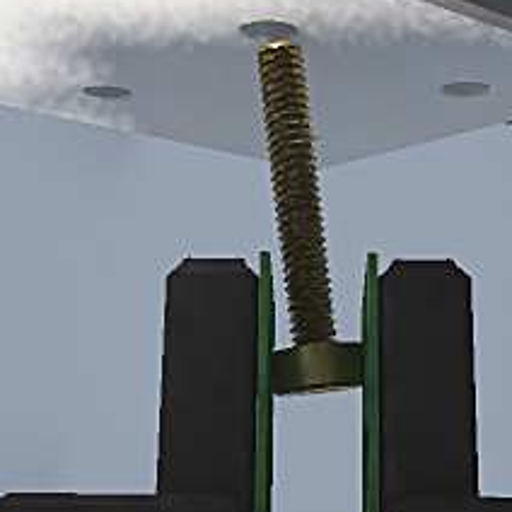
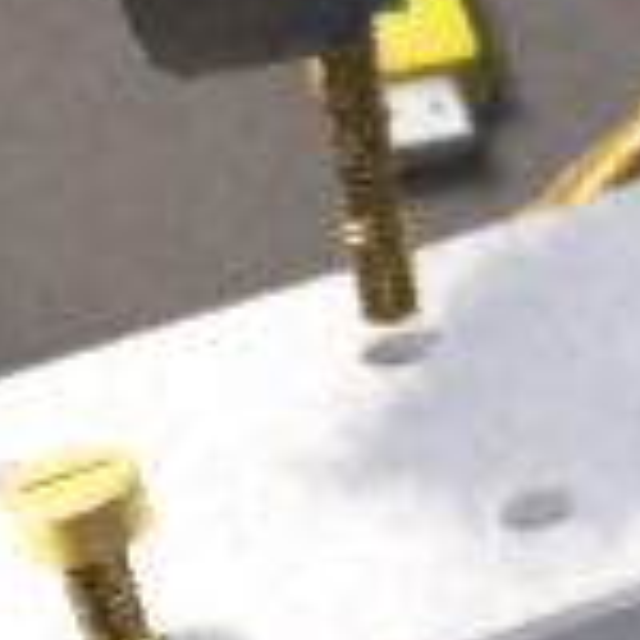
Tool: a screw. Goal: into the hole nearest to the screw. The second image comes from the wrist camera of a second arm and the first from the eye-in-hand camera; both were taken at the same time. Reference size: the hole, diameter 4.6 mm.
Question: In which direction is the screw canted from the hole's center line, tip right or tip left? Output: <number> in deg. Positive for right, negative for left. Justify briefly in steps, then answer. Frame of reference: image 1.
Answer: Tip at [279, 48]
20 mm back along its center line: [307, 286]
If it were straight, that would be at [276, 288]
The difference has a component of 31.5 px right
At about 12.44 px/mm, that's 31.5 / 12.44 = 2.5 mm
Its rear end leans asin(2.5 / 20) = 7° that way, so its tip points left
Answer: -7
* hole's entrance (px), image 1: [268, 31]
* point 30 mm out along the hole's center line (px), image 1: [263, 392]
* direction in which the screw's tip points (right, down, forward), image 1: [-0.12, -0.98, 0.14]
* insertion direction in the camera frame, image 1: [0.01, -0.99, 0.14]
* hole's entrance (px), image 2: [397, 347]
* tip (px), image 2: [390, 316]
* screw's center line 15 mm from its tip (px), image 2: [351, 78]
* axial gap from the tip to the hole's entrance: 1.6 mm
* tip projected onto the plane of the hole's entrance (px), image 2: [396, 340]
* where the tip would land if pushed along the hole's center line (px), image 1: [279, 29]
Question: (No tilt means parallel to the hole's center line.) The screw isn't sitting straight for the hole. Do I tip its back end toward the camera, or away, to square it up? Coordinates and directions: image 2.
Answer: Toward
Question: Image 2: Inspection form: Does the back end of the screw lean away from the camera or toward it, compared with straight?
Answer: The back end leans 6° away from the camera.
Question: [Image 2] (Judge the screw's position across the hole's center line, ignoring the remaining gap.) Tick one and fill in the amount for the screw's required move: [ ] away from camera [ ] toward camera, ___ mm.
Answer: Toward camera, 1.1 mm
